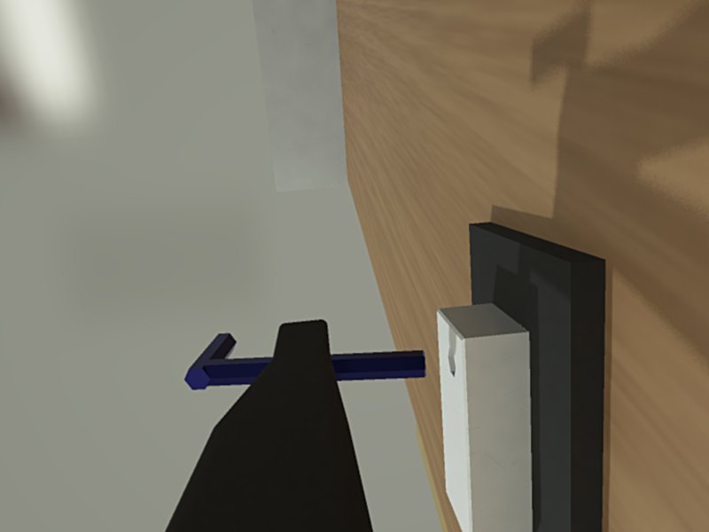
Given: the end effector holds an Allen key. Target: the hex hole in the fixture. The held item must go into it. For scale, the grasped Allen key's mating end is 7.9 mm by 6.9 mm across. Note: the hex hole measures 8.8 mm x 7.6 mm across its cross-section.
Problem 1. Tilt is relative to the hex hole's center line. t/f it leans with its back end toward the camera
false
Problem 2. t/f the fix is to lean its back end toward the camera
true
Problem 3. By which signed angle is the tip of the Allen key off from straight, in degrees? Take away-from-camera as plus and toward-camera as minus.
-8°
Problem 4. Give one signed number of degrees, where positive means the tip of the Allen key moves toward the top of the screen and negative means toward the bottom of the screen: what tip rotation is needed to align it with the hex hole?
4
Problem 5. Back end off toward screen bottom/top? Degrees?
Toward screen top, 4°
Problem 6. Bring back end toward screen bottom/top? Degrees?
Toward screen bottom, 4°
